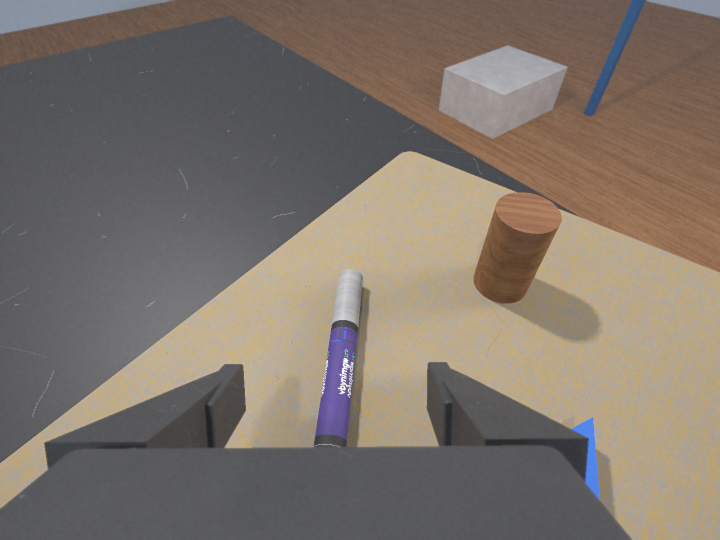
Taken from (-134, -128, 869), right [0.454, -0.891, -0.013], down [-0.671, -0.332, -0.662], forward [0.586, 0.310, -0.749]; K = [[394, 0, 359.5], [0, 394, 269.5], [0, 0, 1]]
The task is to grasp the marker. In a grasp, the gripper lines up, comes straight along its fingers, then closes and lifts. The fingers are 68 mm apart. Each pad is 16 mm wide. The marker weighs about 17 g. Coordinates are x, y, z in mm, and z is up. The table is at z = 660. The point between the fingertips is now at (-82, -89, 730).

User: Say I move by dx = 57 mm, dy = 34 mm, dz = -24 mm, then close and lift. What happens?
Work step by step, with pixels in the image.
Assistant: Open fingertips: (271, 289) and (399, 287)
Their height above the table: 46 mm
Way in: clear.
Between the pads: nothing. They close 31 mm to the side of it.
Answer: The fingers miss it, and close on air.
